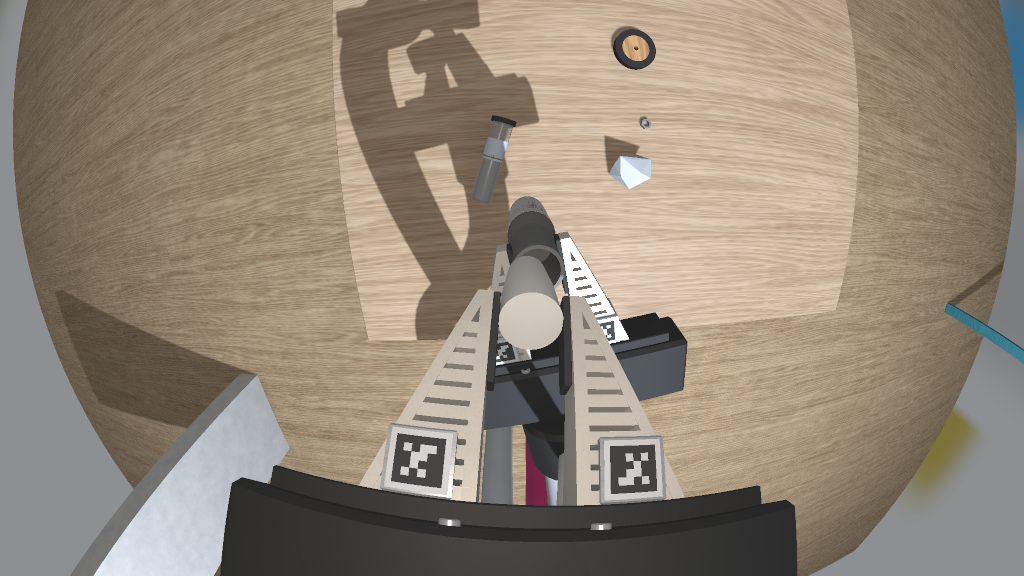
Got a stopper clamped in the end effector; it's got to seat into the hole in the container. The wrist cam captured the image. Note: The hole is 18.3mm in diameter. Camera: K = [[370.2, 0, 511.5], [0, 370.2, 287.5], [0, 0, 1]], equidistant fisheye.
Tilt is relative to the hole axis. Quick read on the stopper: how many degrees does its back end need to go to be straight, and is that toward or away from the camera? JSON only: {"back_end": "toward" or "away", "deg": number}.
{"back_end": "toward", "deg": 3}

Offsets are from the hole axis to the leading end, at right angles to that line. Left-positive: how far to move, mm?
-4.8 mm
